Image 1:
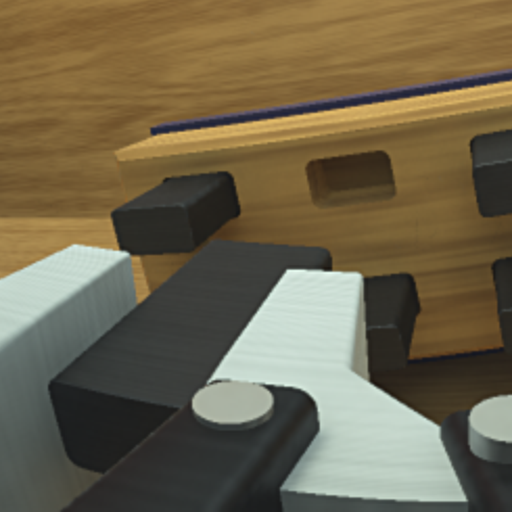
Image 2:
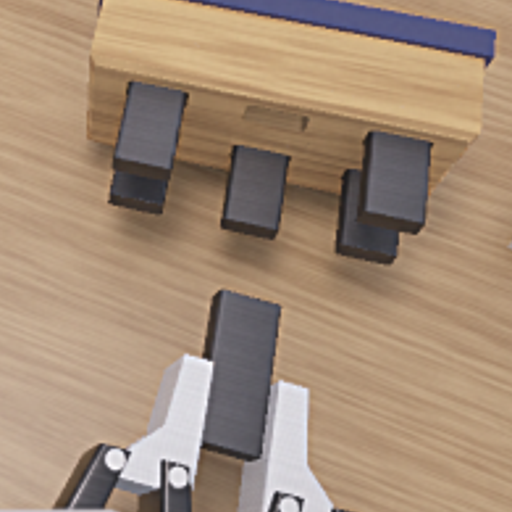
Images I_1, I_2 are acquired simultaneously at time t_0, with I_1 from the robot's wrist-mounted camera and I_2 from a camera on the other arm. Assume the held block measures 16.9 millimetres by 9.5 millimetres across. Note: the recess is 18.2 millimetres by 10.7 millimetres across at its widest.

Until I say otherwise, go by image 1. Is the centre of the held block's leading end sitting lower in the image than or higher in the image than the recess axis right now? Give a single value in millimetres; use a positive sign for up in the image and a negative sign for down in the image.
0.7
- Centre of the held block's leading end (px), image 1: (270, 276)
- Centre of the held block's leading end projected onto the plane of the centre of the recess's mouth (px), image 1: (347, 177)
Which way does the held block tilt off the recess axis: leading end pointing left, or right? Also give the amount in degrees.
0 deg
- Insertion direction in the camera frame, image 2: [0.23, -0.86, 0.46]
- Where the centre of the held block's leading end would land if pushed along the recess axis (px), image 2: (274, 117)
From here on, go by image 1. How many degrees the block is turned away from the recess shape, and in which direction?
10° clockwise
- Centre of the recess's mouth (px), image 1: (350, 180)
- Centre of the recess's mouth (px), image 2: (275, 118)
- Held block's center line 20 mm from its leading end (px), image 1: (216, 346)
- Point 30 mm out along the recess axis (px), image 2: (261, 215)
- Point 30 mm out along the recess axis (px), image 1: (317, 224)
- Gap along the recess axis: 54.8 mm
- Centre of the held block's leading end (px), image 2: (246, 301)
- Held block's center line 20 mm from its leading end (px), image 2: (235, 376)
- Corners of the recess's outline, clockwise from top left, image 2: (247, 103), (311, 117), (303, 133), (241, 120)
